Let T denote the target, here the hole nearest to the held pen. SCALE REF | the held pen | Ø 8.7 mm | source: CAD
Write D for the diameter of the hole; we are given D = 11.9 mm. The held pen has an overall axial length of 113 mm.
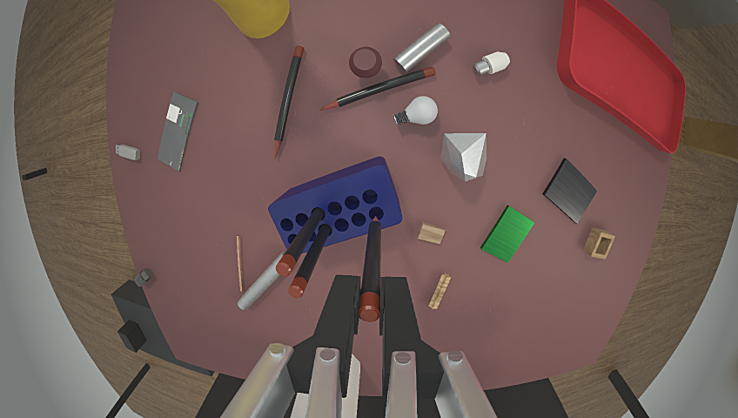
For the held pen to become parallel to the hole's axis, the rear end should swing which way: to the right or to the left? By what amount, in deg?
0 degrees

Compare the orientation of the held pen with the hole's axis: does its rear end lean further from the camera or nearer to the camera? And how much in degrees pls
0 degrees

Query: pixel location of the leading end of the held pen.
(375, 216)

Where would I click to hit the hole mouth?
(376, 213)

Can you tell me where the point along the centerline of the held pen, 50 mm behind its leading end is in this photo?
(373, 245)

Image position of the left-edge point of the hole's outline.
(368, 213)

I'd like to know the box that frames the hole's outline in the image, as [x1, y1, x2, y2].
[368, 206, 383, 220]

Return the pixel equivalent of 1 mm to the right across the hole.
1.3

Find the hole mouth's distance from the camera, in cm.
21.8 cm

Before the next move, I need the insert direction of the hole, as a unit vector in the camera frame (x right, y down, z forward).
[0.04, -0.31, 0.95]

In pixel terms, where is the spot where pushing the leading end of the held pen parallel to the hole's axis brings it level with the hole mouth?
(376, 212)
